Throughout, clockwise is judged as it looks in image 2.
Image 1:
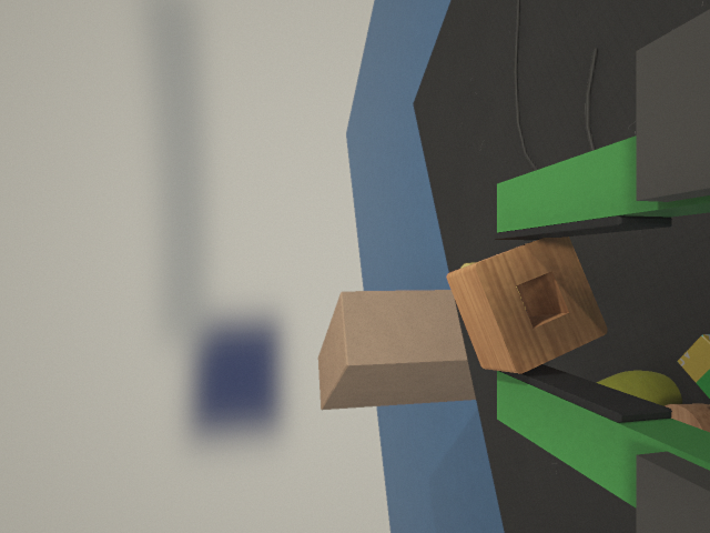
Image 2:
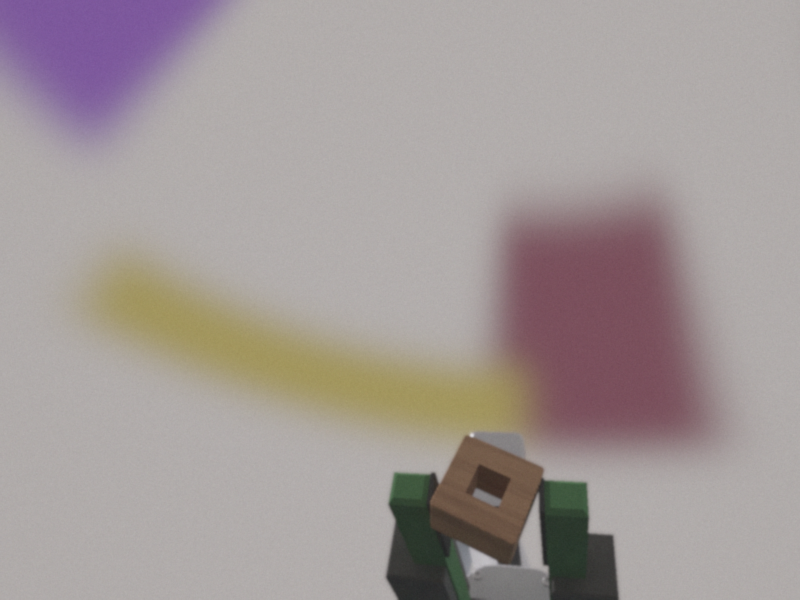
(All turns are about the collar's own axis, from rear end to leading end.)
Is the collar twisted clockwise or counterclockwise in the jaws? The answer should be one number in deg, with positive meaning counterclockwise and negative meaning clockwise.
-19
